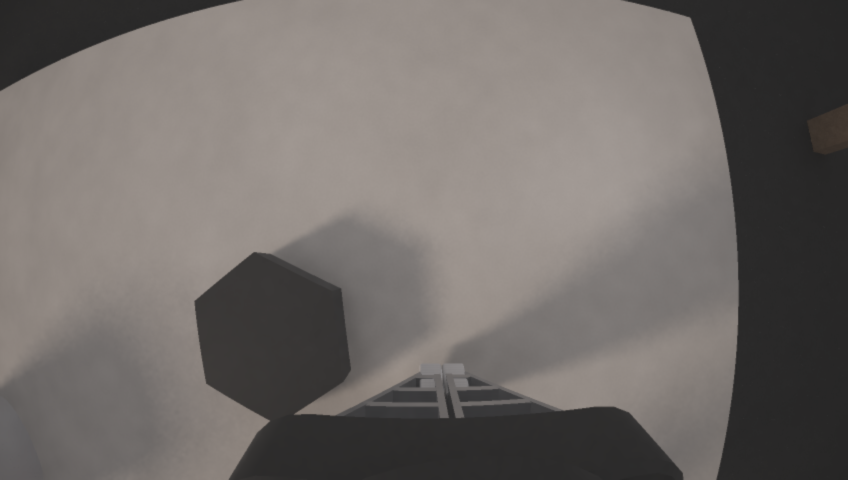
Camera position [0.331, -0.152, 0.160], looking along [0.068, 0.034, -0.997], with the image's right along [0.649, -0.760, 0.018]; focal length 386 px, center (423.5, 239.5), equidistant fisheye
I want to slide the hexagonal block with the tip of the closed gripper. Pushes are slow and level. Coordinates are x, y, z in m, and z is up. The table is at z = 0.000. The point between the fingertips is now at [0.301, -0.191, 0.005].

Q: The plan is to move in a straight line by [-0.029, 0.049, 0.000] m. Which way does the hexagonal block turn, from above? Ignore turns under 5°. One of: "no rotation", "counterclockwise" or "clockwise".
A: clockwise
